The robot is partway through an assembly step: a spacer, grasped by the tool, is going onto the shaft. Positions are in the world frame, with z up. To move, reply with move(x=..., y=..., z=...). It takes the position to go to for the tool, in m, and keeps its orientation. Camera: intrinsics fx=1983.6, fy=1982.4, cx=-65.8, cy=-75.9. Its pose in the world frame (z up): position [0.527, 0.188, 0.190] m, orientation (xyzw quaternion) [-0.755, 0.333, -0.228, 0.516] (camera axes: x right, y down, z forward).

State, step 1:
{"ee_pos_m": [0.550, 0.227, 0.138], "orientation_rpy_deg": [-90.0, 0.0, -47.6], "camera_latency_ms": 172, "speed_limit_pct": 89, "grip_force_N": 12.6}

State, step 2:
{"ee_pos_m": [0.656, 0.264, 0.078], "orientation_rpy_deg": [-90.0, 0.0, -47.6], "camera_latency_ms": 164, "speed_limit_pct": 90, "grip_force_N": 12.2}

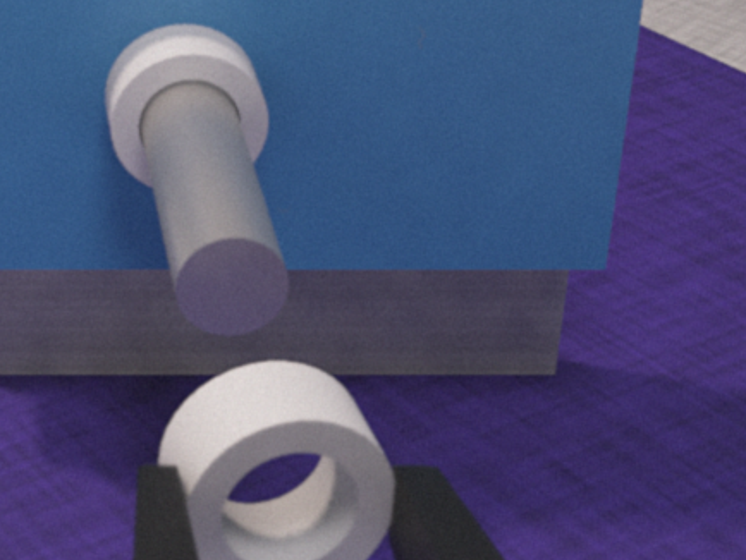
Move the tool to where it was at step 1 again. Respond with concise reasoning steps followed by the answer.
Now at [0.656, 0.264, 0.078]
Move by [-0.106, -0.037, 0.060]
x: 0.656 - 0.106 = 0.550
y: 0.264 - 0.037 = 0.227
z: 0.078 + 0.060 = 0.138
So: move(x=0.550, y=0.227, z=0.138)
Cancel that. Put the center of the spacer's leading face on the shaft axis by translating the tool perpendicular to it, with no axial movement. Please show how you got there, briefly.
Now at [0.656, 0.264, 0.078]
Move by [0.001, -0.001, 0.000]
x: 0.656 + 0.001 = 0.657
y: 0.264 - 0.001 = 0.263
z: 0.078 + 0.000 = 0.078
So: move(x=0.657, y=0.263, z=0.078)
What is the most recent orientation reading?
[-90.0, 0.0, -47.6]
